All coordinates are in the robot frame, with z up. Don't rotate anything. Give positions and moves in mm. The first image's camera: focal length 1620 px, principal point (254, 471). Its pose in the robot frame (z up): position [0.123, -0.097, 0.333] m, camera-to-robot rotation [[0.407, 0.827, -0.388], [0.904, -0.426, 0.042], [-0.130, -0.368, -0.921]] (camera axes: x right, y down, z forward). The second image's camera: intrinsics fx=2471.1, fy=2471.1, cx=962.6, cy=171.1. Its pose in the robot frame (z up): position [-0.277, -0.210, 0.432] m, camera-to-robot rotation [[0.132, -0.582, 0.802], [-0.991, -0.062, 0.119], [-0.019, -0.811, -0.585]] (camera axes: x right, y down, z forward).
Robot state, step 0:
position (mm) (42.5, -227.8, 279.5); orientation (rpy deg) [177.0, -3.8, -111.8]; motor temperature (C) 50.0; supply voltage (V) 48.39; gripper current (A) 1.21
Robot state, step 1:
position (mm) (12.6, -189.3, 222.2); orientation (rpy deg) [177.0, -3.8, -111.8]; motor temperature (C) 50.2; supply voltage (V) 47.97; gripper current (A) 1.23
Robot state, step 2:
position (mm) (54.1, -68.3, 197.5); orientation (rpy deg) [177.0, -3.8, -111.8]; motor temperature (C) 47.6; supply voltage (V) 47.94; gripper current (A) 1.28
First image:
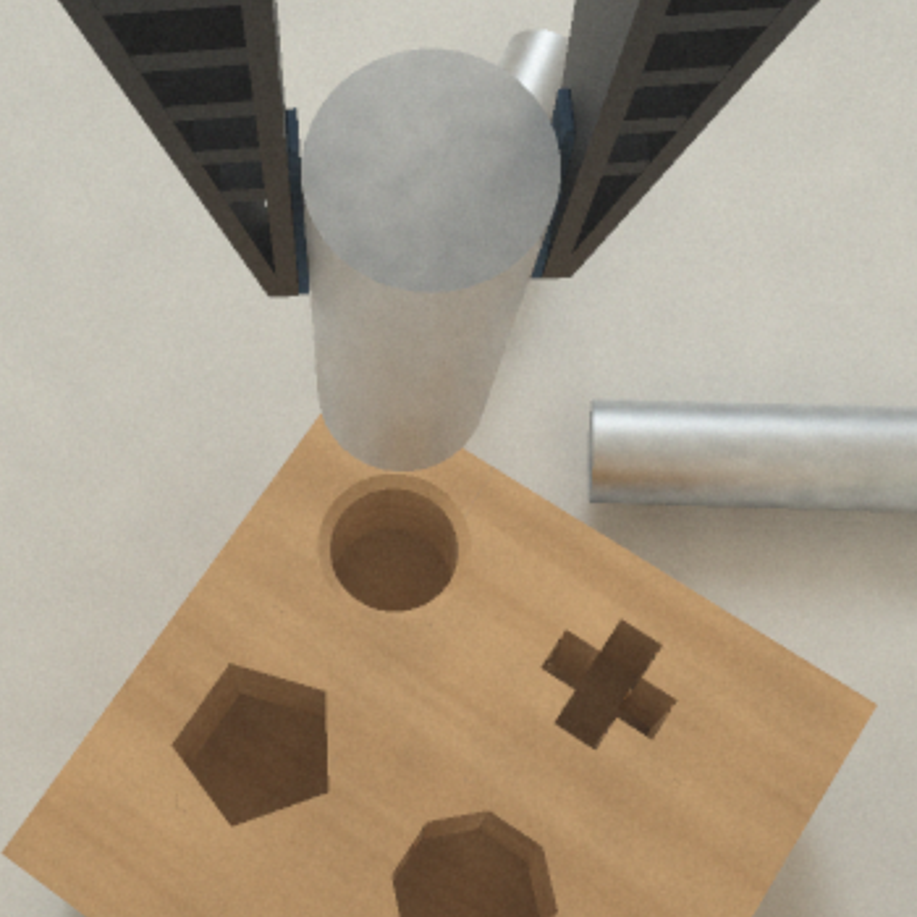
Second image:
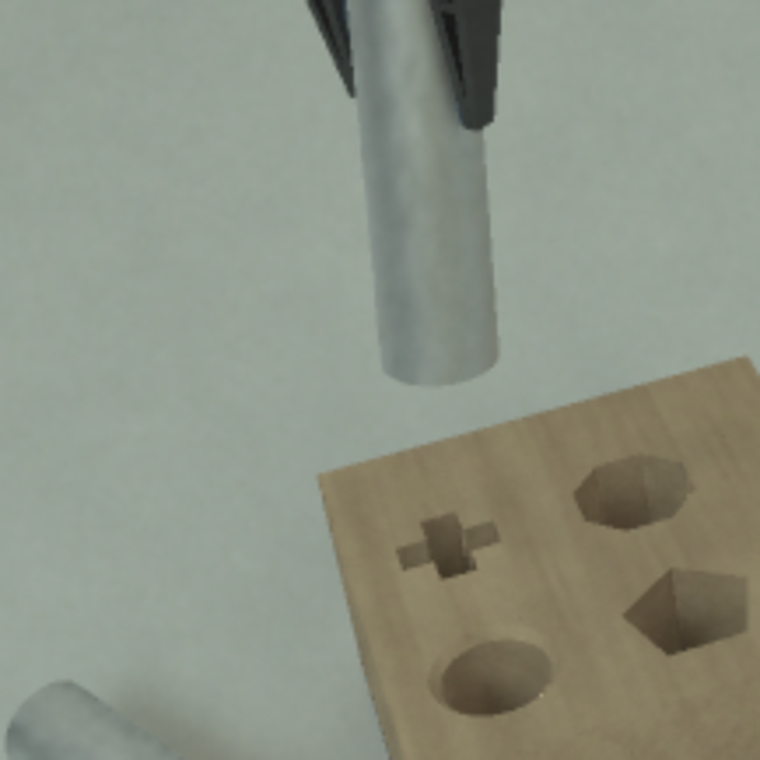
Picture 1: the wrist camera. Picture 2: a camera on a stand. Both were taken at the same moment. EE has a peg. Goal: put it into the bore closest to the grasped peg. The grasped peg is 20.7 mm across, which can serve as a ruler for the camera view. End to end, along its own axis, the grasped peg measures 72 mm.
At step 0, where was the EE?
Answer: (42.5, -227.8, 279.5)
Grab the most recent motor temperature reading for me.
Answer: 47.6 C
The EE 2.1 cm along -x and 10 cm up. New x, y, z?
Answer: (33.1, -68.3, 297.5)
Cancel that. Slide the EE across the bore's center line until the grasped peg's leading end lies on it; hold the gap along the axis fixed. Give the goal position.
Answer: (53.1, -67.2, 197.5)
